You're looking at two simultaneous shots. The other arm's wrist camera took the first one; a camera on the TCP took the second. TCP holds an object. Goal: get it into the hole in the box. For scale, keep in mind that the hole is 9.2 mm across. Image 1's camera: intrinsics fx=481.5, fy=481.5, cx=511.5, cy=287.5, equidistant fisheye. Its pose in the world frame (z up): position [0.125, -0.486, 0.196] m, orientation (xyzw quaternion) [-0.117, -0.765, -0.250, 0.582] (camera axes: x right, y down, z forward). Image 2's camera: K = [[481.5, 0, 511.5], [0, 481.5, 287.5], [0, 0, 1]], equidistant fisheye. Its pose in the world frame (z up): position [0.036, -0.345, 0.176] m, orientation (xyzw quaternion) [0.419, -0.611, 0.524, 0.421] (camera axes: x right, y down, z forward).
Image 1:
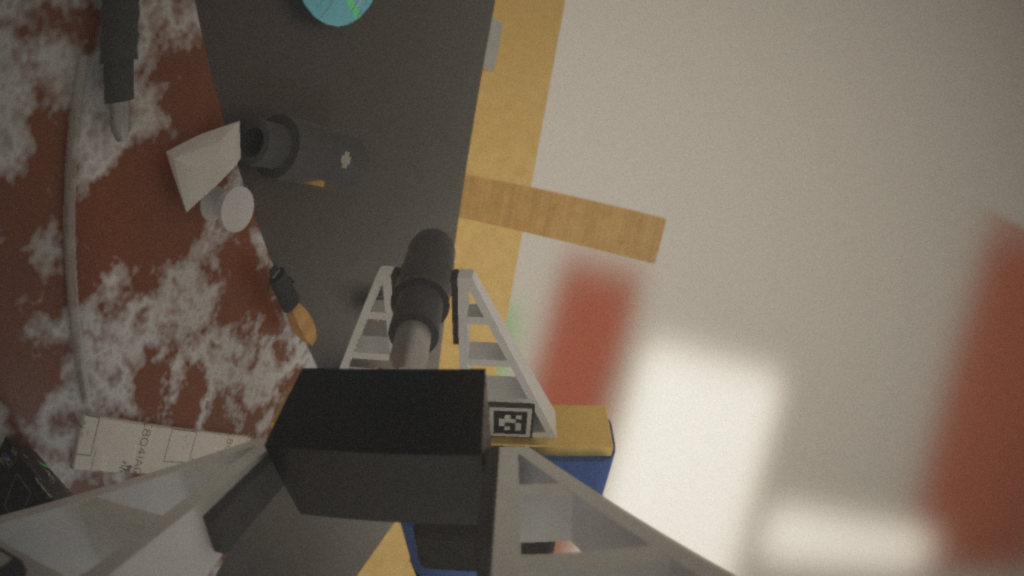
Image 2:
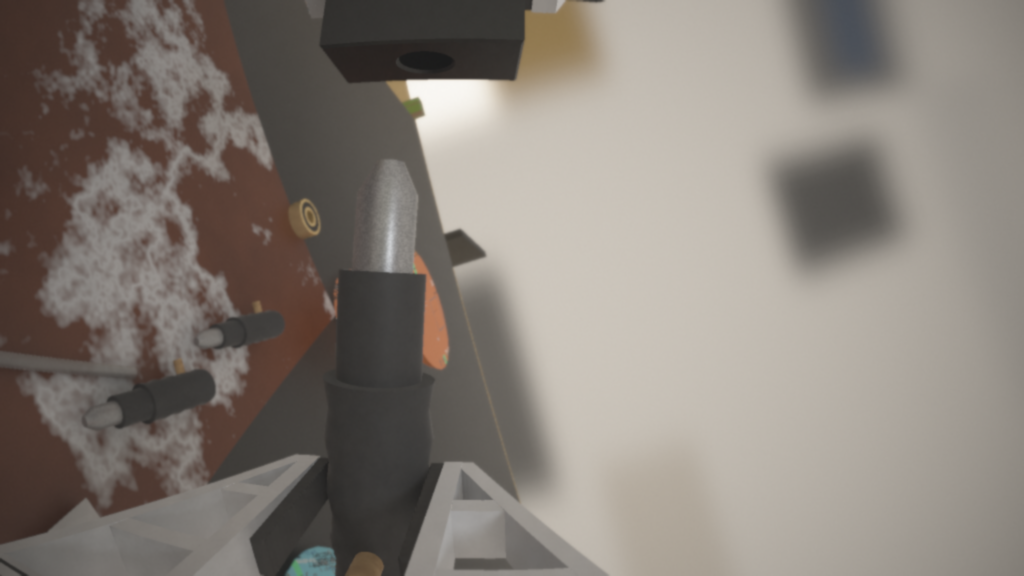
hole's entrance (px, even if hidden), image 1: [399, 405]
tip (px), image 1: [405, 374]
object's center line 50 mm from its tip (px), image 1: [426, 276]
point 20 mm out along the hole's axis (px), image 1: [415, 341]
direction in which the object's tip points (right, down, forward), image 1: [0.06, 0.46, -0.89]
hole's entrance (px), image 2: [425, 63]
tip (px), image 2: [390, 162]
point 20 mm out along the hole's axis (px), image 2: [420, 175]
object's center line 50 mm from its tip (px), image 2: [379, 488]
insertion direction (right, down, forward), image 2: [0.01, -1.00, -0.06]
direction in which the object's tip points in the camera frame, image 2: [0.06, -1.00, -0.03]
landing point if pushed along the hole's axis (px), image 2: [397, 43]
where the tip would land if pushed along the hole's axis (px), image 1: [389, 437]

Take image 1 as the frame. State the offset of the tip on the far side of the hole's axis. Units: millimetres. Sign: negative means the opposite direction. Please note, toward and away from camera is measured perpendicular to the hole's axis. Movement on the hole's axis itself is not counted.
9.2

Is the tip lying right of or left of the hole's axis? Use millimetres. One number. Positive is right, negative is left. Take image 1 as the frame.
-0.4

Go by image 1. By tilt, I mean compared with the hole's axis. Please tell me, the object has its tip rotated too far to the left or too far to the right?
Too far to the right.

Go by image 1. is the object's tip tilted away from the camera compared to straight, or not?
no

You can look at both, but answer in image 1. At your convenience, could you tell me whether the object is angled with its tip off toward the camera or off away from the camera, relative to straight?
Toward

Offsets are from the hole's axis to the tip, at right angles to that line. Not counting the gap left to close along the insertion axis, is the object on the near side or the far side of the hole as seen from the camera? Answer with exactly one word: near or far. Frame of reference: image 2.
near

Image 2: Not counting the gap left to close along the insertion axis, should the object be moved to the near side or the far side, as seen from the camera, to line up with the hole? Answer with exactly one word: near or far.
far
